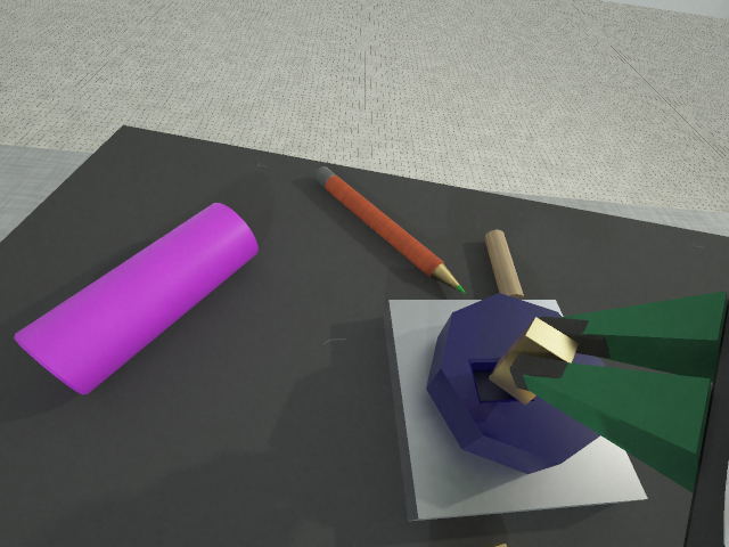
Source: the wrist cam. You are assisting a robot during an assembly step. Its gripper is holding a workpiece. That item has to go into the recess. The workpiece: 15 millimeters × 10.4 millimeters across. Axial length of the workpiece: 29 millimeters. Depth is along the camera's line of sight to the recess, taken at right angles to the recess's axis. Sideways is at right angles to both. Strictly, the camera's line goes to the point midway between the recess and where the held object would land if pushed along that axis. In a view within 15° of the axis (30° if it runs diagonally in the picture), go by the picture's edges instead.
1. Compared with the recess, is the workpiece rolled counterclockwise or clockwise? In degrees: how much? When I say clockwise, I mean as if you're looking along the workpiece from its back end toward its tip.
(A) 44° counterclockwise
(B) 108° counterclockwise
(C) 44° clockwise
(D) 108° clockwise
C

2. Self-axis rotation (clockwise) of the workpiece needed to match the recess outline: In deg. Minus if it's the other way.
-44

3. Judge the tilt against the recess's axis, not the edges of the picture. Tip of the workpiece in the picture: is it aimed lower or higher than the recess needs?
lower

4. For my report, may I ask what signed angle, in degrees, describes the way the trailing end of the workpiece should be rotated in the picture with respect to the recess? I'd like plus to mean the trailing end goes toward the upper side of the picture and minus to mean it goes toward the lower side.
-4°

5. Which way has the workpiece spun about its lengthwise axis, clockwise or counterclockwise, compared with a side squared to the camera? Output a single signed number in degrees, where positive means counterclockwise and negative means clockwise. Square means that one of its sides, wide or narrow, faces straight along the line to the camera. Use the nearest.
11

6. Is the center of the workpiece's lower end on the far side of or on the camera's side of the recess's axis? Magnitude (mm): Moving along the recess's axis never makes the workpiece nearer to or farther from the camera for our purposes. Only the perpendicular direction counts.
2 mm to the camera's side

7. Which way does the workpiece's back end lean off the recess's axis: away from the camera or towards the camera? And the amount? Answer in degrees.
6° away

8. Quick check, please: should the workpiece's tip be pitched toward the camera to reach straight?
No

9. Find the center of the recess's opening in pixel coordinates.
x=500, y=379

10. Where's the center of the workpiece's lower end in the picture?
x=511, y=382

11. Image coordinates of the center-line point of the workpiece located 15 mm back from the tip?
x=530, y=362

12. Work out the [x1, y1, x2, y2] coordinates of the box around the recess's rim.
[471, 360, 530, 399]

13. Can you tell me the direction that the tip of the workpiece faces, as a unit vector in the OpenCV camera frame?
[-0.16, 0.69, 0.71]

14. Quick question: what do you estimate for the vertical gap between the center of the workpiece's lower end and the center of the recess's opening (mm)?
7

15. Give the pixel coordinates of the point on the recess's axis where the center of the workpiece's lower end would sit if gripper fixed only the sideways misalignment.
x=508, y=372

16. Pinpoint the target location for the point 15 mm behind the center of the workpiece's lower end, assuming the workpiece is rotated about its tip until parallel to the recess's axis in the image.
x=530, y=366

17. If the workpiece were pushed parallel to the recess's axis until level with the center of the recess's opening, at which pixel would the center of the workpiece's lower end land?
x=503, y=388
